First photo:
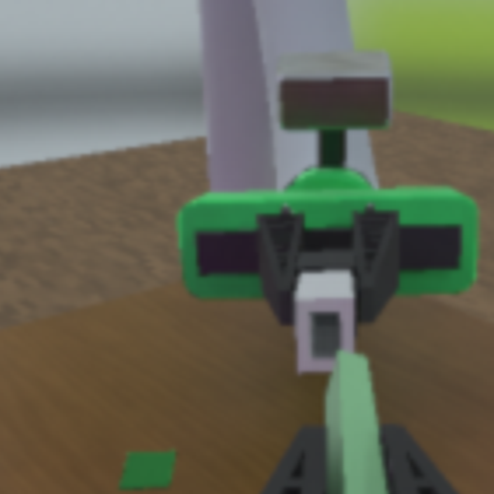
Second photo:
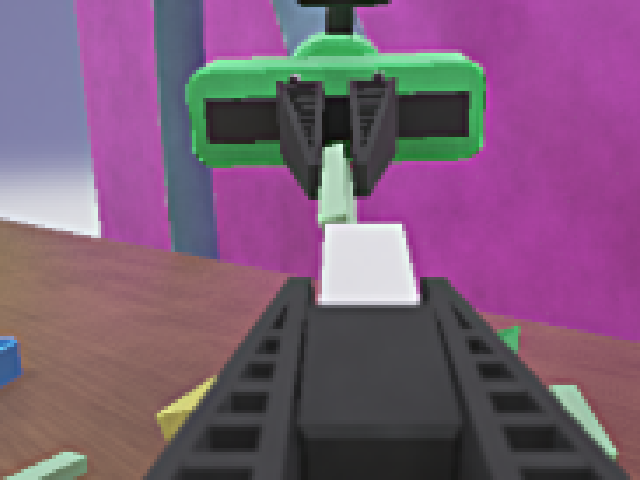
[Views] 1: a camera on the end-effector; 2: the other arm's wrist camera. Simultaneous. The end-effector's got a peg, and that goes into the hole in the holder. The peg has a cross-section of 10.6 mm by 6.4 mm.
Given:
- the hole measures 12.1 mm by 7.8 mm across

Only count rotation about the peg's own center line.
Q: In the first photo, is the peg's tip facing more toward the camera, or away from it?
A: away
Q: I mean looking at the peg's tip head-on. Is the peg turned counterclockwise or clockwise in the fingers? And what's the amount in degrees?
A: 14.6° counterclockwise
